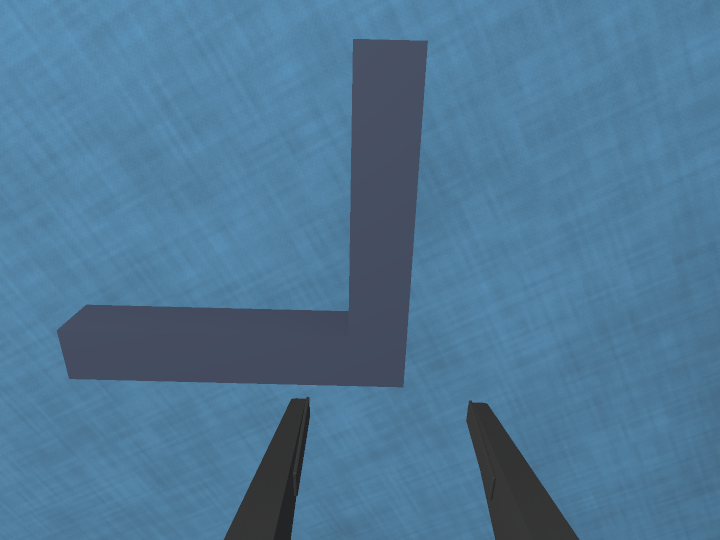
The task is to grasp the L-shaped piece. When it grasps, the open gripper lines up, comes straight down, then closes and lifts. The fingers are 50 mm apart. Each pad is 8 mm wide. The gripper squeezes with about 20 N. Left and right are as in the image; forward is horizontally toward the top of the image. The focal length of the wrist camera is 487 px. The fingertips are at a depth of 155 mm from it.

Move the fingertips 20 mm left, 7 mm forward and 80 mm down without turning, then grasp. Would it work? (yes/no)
no

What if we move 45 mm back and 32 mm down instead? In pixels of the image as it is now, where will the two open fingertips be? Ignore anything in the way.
(322, 445) and (443, 448)

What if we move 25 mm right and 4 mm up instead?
(388, 415) and (549, 418)
